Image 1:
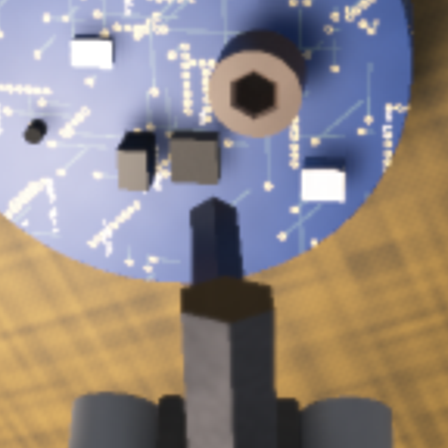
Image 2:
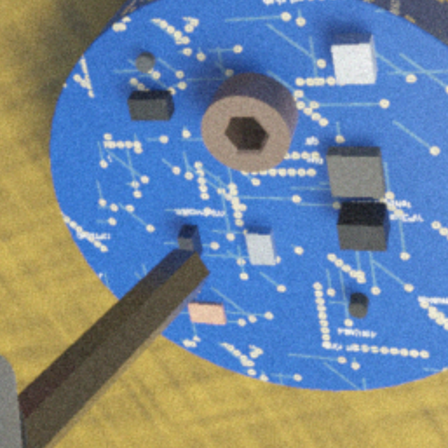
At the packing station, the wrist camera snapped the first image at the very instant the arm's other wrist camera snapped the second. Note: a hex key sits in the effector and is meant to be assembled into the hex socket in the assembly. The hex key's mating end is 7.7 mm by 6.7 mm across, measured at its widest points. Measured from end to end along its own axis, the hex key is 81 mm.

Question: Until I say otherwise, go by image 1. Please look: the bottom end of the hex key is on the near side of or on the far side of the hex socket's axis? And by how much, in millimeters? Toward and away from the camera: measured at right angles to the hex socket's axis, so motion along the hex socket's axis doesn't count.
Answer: Near side, 0.1 mm
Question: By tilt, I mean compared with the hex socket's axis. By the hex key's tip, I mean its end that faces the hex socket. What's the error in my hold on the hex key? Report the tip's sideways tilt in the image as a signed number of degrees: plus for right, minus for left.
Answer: -8°
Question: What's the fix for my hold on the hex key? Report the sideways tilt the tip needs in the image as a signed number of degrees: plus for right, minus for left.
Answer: 8°
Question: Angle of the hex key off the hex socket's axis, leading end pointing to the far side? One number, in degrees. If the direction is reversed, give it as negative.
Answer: 11
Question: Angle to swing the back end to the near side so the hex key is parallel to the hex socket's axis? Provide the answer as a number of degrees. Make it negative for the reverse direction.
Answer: -11
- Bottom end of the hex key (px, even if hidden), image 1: (213, 219)
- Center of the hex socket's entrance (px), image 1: (254, 95)
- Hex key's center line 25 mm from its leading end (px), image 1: (218, 298)
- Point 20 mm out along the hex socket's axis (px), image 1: (237, 146)
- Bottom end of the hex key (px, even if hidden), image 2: (188, 268)
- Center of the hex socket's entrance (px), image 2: (244, 135)
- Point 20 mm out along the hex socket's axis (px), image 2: (221, 190)
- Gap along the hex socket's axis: 42.9 mm
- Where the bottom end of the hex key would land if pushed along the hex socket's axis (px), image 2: (244, 135)
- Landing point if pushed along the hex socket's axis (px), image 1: (254, 94)
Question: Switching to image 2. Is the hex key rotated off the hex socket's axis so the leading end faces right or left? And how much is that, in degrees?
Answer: Right, 12°
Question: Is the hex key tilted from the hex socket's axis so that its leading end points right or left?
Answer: Right
